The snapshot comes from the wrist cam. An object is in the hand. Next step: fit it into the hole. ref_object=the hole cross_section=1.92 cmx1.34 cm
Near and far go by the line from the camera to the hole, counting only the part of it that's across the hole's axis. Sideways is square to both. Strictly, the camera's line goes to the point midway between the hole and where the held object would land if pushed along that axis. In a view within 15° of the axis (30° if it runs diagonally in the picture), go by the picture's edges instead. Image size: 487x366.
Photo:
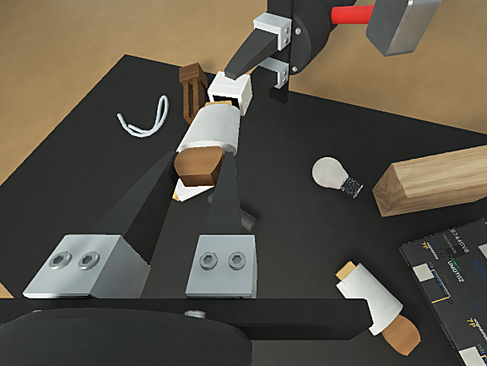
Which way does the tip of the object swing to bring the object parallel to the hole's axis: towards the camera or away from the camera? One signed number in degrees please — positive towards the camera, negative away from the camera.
18

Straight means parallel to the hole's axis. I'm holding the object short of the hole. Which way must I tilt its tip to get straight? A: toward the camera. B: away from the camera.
A

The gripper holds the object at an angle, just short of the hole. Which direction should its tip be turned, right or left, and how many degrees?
Right, 4 degrees

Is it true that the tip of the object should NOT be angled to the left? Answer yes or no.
yes

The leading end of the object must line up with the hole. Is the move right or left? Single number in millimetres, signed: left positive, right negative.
-2.1

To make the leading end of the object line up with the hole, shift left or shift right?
Right

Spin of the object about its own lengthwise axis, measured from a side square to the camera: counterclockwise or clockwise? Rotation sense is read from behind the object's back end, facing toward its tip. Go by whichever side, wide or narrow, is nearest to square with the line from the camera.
Counterclockwise

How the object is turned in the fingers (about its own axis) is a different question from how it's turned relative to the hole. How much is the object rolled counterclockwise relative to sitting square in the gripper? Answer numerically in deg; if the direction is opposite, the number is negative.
5
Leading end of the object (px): [220, 108]
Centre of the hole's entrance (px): [226, 103]
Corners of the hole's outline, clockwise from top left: [212, 94], [237, 98], [240, 112], [216, 109]
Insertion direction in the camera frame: [0.22, -0.82, 0.53]
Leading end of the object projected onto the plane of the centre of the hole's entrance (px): [224, 101]
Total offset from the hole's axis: 2.3 mm
